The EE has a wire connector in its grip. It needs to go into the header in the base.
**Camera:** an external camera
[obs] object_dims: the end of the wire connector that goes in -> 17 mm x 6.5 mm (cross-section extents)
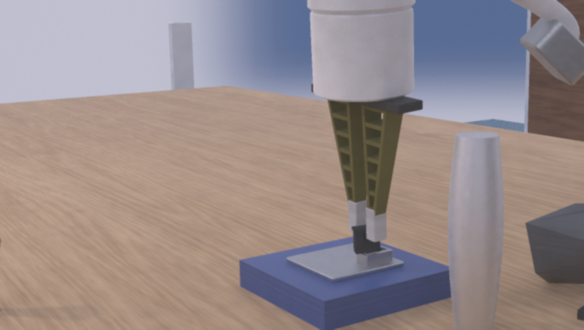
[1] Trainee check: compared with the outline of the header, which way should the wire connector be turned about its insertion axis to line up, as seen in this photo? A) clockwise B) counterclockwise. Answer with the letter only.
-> B
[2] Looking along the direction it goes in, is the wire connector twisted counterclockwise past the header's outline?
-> No.
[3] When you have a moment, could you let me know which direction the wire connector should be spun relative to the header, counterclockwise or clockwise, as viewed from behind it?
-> Counterclockwise
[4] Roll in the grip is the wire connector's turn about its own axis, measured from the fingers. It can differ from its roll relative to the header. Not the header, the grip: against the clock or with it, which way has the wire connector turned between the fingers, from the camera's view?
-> with
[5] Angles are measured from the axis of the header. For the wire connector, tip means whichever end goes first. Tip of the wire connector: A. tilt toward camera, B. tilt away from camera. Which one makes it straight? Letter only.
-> A
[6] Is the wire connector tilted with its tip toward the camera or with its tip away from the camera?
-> It's tilted 6° with its tip away from the camera.
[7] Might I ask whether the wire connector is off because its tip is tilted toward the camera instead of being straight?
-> No
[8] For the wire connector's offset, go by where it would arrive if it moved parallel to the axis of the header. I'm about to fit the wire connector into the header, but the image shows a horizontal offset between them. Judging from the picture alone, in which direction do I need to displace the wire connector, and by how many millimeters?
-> Right, 5.1 mm.
